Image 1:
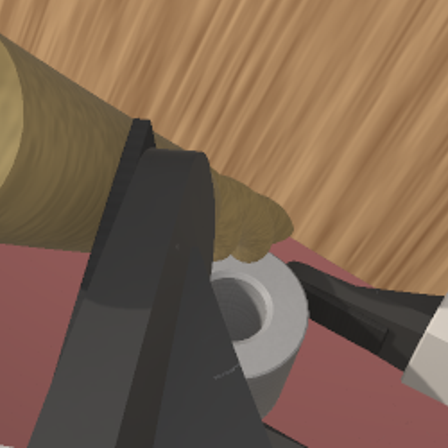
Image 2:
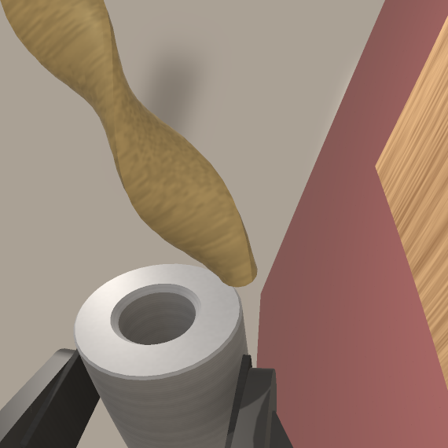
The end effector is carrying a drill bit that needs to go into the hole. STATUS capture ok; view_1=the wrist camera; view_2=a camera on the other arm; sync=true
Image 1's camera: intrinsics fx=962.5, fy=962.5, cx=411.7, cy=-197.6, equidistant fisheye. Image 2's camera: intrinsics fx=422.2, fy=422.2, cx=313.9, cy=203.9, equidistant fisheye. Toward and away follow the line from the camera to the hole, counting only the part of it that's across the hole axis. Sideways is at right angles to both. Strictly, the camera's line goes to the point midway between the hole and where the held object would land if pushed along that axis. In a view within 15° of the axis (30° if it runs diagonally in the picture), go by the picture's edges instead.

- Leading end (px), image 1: (260, 230)
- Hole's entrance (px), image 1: (231, 306)
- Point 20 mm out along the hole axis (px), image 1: (241, 260)
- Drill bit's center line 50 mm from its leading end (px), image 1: (207, 215)
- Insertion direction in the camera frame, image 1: [-0.23, 0.79, 0.57]
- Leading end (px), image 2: (236, 270)
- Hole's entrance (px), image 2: (155, 311)
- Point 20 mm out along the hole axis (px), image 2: (128, 196)
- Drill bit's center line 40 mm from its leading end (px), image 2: (73, 38)
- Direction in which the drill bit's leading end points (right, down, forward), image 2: [0.48, 0.77, 0.41]
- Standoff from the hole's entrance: 6.5 mm
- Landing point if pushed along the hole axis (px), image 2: (240, 303)
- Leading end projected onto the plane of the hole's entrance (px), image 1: (256, 246)
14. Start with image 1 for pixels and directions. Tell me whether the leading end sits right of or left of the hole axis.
Right
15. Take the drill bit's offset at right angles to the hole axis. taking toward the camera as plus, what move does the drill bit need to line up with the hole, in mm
+13.5 mm
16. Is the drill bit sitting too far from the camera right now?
Yes
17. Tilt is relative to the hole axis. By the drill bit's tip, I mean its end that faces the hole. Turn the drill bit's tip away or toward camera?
toward
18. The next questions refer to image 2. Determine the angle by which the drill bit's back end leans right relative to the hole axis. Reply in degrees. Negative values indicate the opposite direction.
-27.8
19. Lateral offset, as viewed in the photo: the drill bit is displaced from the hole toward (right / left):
Right
